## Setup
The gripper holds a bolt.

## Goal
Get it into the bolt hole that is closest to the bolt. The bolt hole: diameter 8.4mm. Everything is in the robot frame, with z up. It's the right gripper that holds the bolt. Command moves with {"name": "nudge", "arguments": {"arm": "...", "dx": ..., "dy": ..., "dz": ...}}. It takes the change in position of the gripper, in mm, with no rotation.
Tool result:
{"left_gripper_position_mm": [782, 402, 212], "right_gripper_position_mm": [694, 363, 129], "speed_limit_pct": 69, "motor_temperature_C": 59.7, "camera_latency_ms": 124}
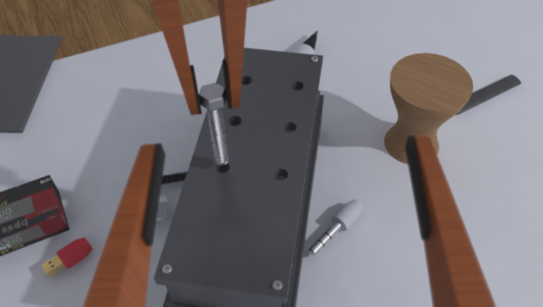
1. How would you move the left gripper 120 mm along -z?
{"name": "nudge", "arguments": {"arm": "left", "dx": 0, "dy": 0, "dz": -120}}
